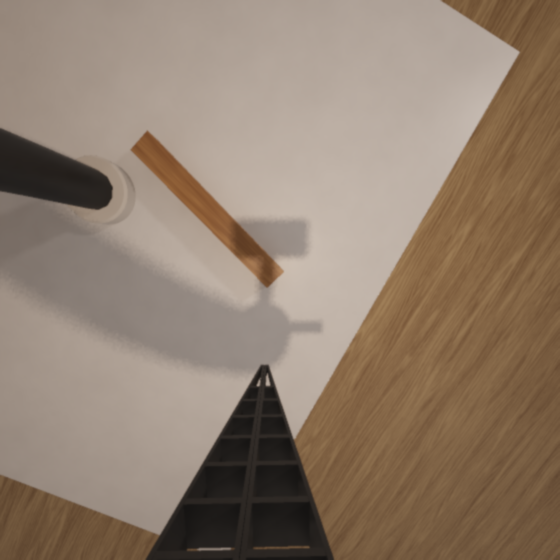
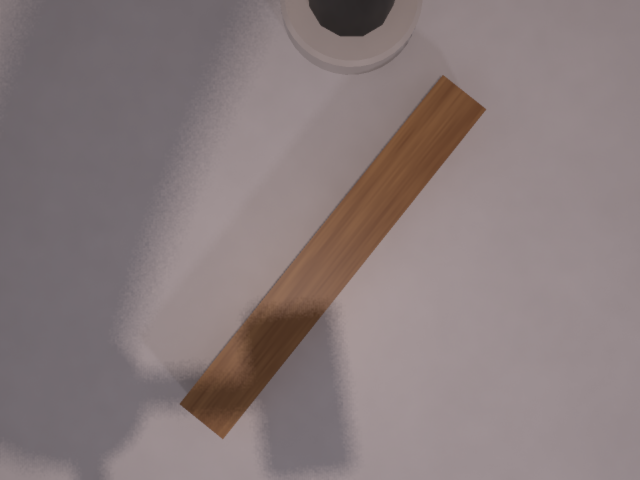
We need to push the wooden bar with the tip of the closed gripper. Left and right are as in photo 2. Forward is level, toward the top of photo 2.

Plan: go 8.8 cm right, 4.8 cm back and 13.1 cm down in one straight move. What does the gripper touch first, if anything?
Nothing
